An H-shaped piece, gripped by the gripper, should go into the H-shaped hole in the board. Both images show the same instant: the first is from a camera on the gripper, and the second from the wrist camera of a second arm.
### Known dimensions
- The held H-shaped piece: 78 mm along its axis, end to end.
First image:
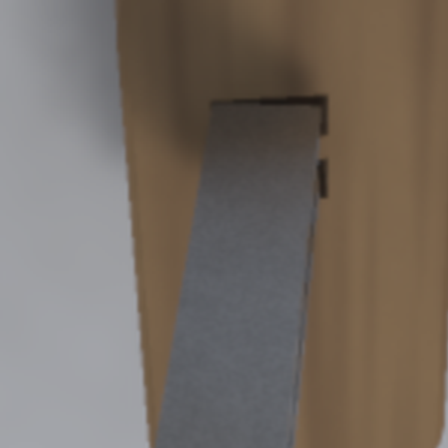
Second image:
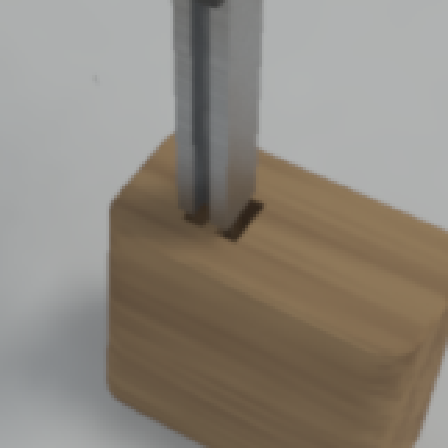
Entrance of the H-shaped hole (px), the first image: (270, 150)
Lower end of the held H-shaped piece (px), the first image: (267, 149)
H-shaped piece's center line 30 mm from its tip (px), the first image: (232, 410)
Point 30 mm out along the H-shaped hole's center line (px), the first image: (297, 405)
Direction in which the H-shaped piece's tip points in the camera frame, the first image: [0.08, -0.74, 0.67]
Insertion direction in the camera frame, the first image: [-0.05, -0.73, 0.68]
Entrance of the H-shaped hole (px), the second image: (223, 211)
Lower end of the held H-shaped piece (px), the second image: (216, 201)
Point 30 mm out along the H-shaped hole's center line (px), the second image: (240, 45)
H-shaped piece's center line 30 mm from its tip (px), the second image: (217, 53)
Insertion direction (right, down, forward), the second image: [0.03, 0.61, 0.79]
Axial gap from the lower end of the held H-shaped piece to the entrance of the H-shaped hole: 1.7 mm
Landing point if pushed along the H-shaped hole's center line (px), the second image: (216, 209)
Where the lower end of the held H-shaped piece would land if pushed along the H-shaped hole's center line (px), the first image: (265, 137)

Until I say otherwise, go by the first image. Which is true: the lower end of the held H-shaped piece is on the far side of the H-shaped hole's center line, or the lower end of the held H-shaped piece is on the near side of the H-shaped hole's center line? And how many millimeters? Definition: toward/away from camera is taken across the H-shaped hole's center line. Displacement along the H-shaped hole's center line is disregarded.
Near side, 1.1 mm

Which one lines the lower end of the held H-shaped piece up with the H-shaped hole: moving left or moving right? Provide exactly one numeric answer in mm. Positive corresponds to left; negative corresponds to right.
-0.2

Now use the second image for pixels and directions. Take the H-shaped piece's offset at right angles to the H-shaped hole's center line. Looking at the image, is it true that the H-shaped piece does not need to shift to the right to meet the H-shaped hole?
No

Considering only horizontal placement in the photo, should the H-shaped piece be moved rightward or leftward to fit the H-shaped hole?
It should be moved rightward.
